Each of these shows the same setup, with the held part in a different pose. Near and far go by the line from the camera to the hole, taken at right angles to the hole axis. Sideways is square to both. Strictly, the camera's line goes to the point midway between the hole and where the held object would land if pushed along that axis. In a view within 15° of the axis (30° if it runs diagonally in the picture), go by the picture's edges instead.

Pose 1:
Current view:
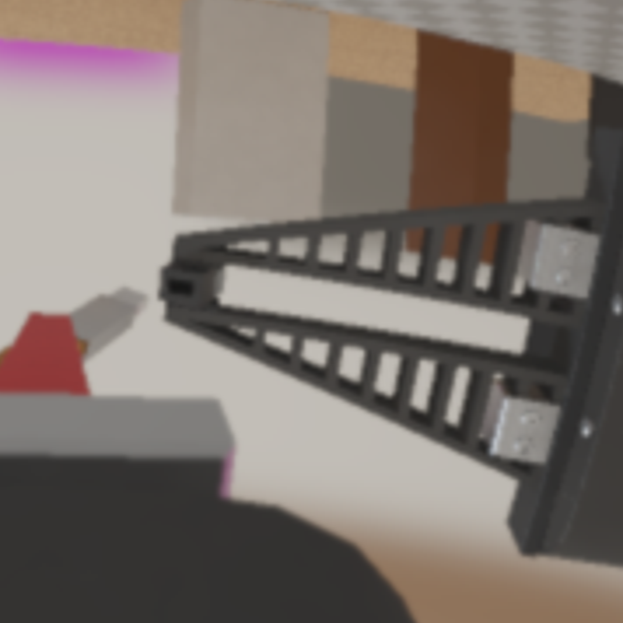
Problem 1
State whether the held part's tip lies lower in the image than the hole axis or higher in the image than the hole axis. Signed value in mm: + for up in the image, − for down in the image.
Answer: 3.4
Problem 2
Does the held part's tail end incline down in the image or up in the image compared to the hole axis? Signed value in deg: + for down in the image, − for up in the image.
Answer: 3
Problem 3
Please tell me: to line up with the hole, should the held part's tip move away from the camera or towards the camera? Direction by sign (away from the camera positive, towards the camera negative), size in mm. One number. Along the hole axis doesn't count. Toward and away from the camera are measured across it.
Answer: -1.1
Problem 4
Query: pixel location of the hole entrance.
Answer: [180, 287]
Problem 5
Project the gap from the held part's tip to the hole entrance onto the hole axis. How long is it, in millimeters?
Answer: Hard to tell from this far: roughly 18 to 43 mm. A closer look would settle it.

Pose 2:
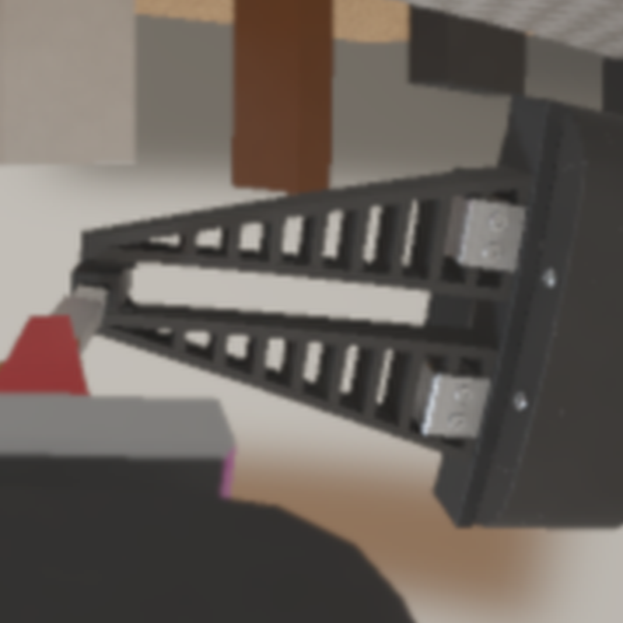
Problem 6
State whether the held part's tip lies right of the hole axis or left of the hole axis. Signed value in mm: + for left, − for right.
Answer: 0.0
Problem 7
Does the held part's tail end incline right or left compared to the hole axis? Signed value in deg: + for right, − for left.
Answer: 0
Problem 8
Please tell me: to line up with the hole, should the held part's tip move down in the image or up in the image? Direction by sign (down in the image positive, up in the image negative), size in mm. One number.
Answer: 0.0
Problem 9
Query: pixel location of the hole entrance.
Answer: [94, 292]
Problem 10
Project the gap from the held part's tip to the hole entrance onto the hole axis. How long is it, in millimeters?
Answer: Hard to tell from this far: roughly 0 to 17 mm. A closer look would settle it.

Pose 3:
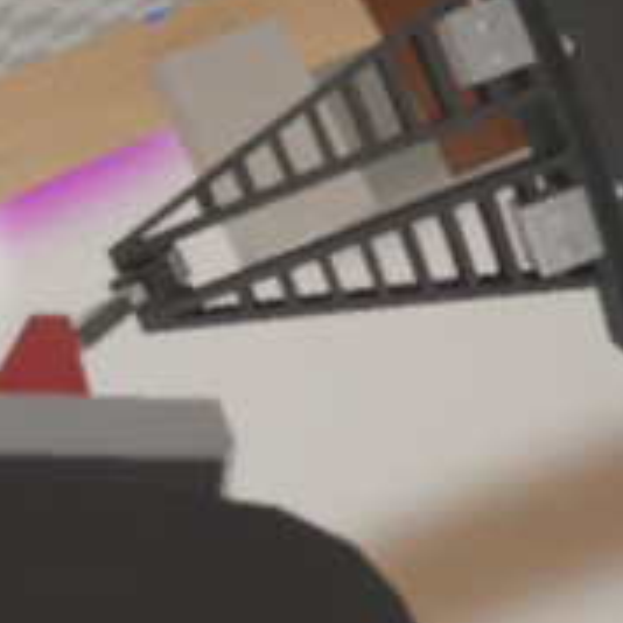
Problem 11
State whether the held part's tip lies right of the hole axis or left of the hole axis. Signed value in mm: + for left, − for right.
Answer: 0.0
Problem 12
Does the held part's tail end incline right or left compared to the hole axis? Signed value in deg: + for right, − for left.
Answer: 0
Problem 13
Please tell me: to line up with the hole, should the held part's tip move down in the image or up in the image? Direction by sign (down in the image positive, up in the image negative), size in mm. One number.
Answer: -0.1
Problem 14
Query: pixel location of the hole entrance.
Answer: [135, 291]
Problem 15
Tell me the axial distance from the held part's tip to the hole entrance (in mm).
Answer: 2.5 mm

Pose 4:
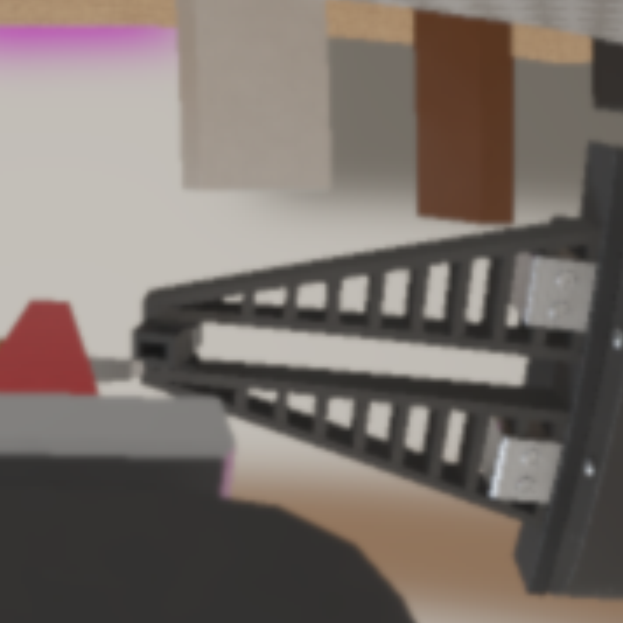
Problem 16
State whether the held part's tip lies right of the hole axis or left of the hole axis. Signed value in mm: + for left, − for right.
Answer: 1.7
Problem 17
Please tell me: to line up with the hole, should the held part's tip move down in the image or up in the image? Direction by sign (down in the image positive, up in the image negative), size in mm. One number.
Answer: -0.9
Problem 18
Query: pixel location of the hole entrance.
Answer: [153, 350]
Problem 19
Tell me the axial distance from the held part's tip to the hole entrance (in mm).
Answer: 12.2 mm

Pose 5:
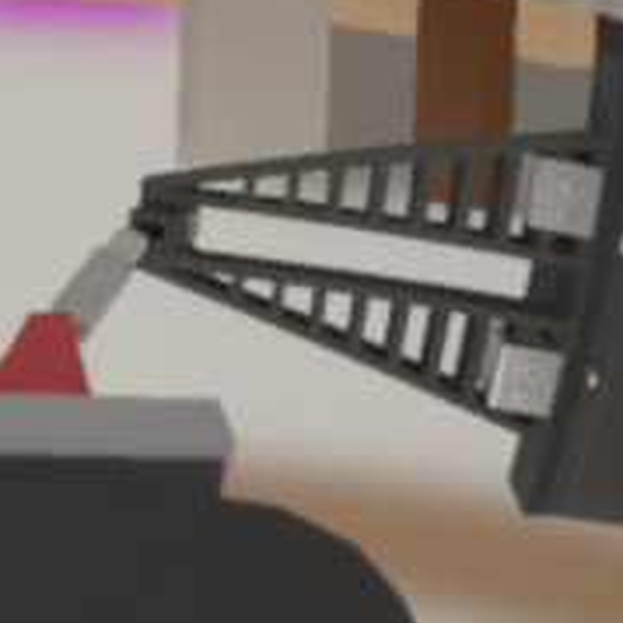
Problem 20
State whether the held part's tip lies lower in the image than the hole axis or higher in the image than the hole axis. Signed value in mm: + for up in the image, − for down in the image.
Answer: 0.7
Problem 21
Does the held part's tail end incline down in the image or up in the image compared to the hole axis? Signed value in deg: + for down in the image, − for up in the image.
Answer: 14
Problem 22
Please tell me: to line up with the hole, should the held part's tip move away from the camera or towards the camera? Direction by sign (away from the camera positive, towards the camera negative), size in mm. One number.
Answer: 1.5
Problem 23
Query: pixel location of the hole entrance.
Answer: [149, 231]
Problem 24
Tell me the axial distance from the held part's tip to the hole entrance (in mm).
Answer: 14.6 mm
